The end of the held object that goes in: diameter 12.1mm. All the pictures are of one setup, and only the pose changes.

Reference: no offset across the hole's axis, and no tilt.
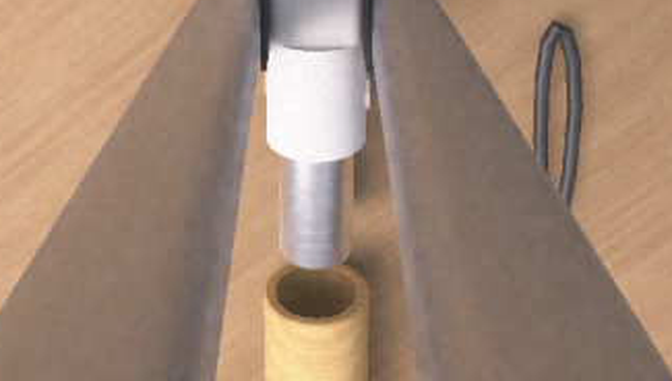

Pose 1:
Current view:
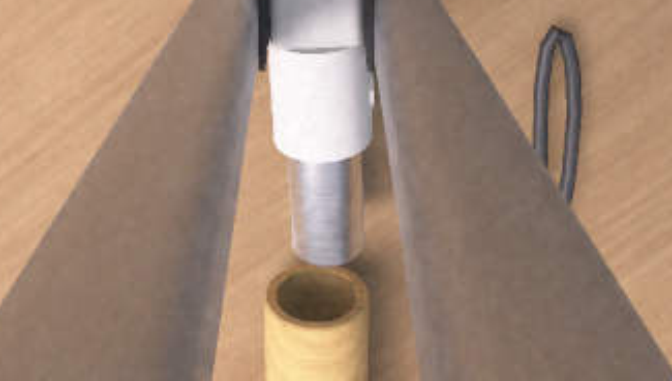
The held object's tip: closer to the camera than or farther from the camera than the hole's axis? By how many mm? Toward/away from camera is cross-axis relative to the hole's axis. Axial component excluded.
Farther, 1 mm
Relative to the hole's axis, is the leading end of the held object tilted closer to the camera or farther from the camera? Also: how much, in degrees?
Farther, 1.5°
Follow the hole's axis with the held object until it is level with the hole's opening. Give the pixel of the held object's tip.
x=328, y=290

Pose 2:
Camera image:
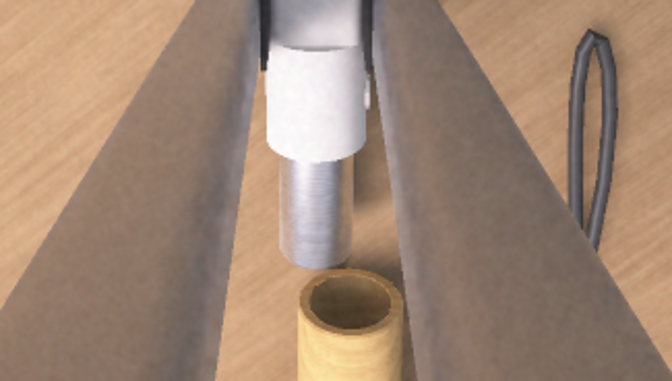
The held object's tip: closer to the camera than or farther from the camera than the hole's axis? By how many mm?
Farther, 1 mm
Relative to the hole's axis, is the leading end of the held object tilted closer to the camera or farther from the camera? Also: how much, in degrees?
0.0°
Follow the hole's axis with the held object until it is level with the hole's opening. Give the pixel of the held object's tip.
x=316, y=295

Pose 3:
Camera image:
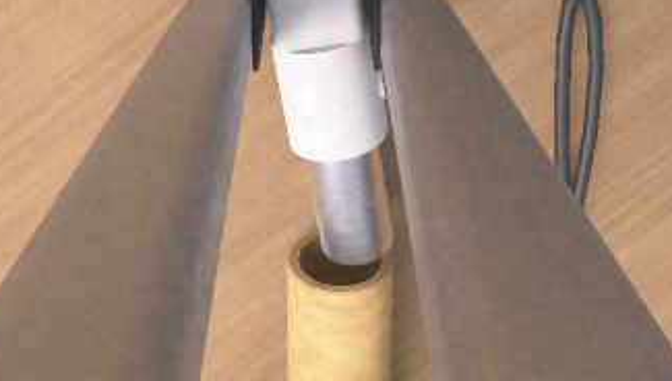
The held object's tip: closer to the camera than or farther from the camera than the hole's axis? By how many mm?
Farther, 1 mm
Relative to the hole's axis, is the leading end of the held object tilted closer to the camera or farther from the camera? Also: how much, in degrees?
Farther, 1.0°
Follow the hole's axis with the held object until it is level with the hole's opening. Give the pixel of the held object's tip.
x=358, y=254

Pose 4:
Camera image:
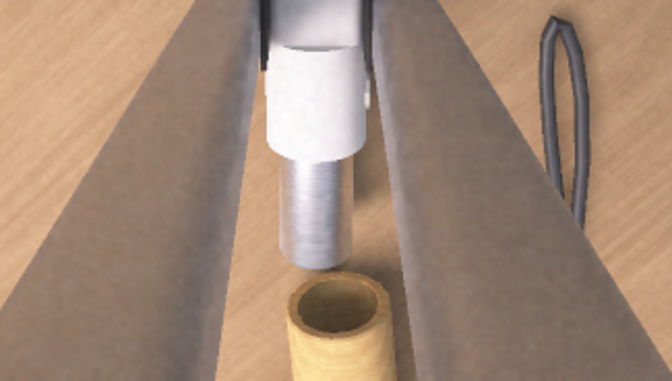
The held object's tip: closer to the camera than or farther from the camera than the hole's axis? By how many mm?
Farther, 1 mm
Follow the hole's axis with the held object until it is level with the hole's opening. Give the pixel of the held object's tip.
x=321, y=302

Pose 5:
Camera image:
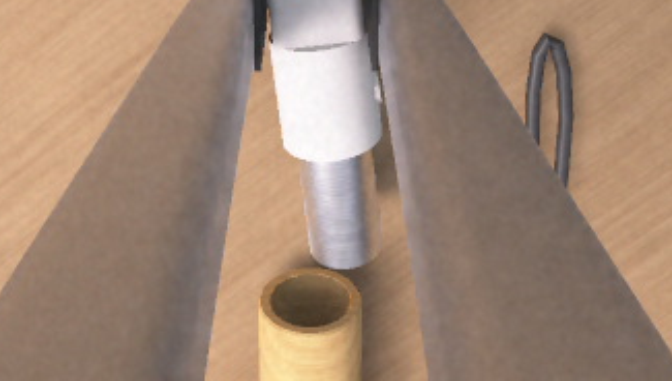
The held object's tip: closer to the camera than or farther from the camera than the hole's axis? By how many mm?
Closer, 2 mm
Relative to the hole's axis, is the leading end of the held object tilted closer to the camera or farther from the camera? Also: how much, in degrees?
Closer, 0.4°
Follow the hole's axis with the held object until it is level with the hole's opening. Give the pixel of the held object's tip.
x=346, y=305
